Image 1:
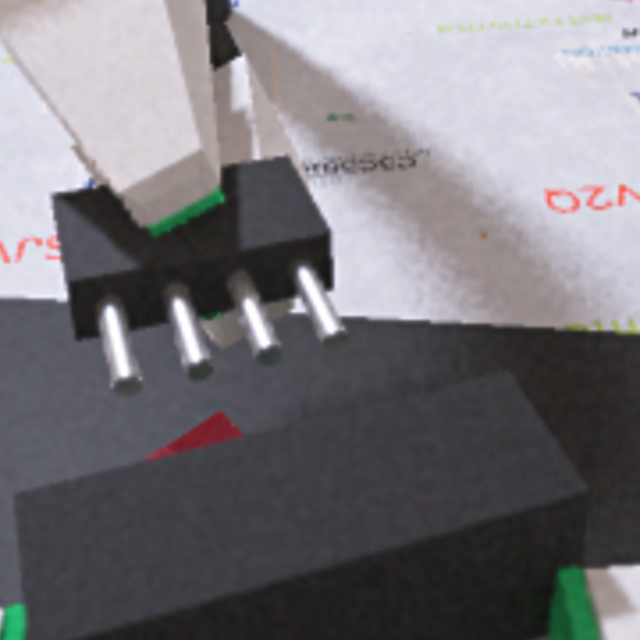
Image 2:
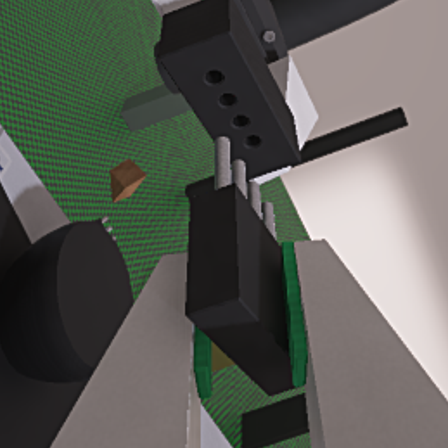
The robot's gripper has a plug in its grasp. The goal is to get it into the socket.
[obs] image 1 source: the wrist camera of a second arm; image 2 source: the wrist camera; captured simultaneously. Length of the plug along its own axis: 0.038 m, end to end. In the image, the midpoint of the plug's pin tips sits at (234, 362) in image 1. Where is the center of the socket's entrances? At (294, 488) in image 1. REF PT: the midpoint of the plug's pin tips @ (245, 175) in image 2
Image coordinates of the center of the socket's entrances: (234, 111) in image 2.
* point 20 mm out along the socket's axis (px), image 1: (248, 367)
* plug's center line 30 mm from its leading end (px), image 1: (185, 228)
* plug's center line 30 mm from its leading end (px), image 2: (252, 308)
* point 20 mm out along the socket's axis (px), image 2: (236, 174)
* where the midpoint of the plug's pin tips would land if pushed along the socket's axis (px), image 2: (241, 114)
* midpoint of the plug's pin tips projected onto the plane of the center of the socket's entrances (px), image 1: (278, 482)
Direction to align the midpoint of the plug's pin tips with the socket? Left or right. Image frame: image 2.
left
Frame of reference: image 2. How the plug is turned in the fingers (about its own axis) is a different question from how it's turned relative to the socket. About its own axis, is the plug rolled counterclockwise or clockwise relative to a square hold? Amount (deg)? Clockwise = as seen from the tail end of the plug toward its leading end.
counterclockwise, 22 degrees
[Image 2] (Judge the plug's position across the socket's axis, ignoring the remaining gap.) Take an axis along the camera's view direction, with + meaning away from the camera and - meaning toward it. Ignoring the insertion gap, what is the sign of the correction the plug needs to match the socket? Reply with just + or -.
-
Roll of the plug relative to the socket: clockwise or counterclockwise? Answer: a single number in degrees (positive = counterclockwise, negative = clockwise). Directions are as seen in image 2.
1
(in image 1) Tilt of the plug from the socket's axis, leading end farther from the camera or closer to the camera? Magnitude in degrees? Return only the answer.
0 degrees
